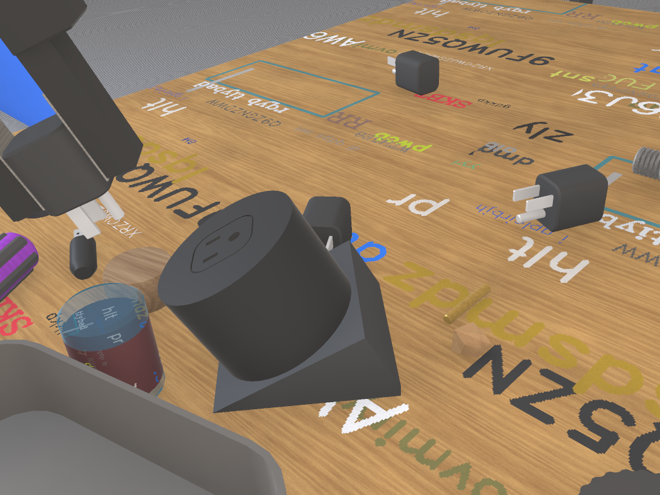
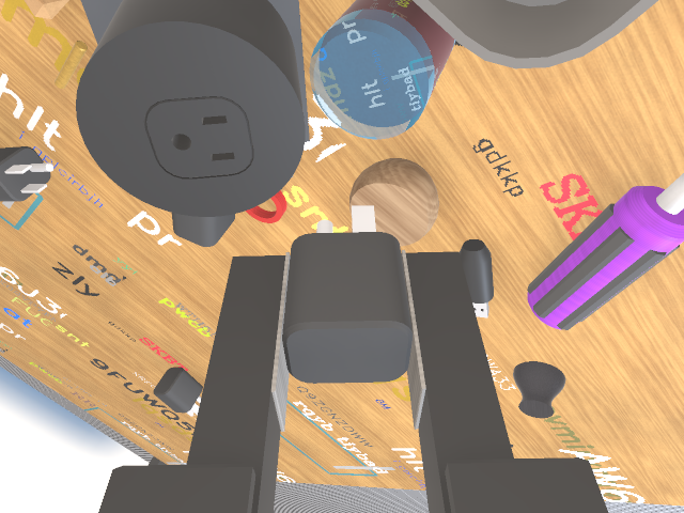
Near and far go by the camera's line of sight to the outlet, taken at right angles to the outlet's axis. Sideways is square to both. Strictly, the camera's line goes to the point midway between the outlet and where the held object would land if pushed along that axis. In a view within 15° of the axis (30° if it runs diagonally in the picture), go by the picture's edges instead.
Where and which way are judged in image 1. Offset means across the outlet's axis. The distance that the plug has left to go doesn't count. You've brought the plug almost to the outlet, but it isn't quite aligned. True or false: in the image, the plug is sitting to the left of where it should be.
True
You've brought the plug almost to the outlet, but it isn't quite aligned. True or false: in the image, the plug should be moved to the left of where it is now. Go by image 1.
False
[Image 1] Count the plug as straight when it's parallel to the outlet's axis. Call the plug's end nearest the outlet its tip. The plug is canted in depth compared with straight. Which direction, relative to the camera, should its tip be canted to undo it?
Toward the camera
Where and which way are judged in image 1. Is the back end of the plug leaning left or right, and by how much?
Right, 5°
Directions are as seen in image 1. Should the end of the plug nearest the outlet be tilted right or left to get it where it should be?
right
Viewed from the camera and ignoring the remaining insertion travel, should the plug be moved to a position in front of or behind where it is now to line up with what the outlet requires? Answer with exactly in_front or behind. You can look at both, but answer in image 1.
in_front
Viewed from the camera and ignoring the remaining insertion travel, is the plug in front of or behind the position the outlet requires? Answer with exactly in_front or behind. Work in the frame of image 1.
behind
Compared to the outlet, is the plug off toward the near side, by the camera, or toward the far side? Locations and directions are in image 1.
Toward the far side, 31.9 mm.
